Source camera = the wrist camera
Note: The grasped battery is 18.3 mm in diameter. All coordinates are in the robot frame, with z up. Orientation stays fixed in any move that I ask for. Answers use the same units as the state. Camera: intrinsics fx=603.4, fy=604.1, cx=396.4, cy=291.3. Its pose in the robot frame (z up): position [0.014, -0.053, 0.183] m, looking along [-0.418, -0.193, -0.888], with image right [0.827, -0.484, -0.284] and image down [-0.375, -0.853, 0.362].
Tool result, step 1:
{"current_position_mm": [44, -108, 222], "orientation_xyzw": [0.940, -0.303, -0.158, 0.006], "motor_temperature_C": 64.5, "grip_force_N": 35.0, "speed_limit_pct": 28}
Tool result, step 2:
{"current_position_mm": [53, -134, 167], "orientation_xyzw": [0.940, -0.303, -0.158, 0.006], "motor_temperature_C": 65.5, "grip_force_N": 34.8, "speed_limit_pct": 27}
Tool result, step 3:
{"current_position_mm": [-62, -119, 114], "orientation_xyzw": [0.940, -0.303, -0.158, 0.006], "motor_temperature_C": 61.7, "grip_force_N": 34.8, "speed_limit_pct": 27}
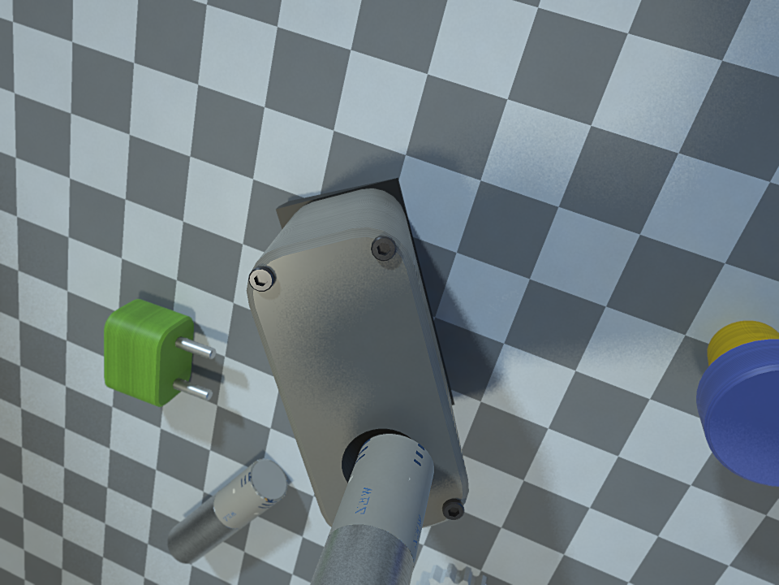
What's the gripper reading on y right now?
-119

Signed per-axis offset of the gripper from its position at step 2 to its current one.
[-115, 15, -53]

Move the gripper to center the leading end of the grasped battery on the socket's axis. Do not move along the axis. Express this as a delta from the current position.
[-5, -2, 1]
